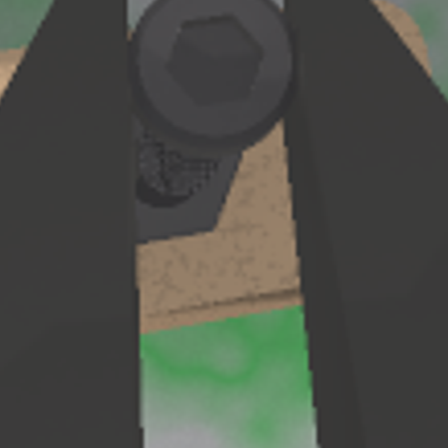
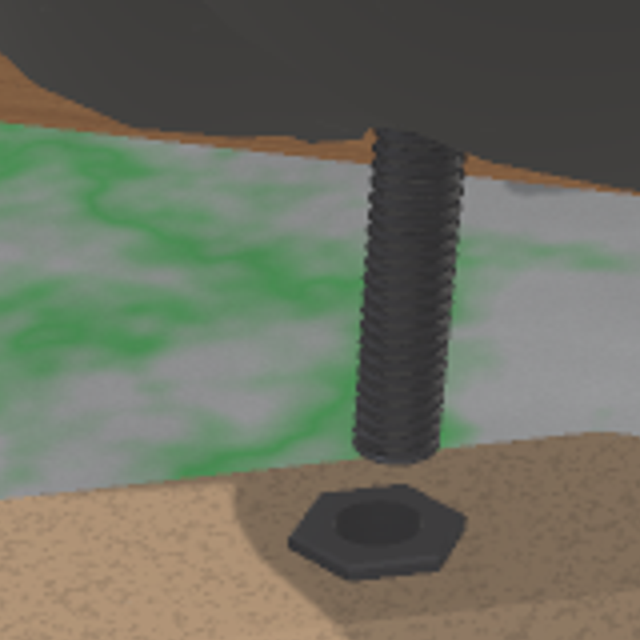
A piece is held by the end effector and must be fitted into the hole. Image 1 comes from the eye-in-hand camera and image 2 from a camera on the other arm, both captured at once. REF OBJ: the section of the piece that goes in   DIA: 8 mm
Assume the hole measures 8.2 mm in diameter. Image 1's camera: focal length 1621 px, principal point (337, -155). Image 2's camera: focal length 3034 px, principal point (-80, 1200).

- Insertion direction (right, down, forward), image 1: [-0.10, 0.32, 0.94]
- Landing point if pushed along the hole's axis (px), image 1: (177, 166)
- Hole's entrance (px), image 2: (378, 523)
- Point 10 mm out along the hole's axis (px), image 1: (163, 154)
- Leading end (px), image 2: (395, 446)
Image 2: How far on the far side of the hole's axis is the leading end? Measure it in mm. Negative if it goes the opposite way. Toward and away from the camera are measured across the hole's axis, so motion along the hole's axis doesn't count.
0.2
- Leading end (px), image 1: (178, 156)
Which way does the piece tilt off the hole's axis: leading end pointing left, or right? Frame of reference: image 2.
Left
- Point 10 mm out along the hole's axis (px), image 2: (380, 422)
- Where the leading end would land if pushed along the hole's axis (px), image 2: (393, 521)
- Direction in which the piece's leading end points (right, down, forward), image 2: [0.03, 0.75, 0.66]
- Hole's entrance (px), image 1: (164, 167)
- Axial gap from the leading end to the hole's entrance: 7.5 mm
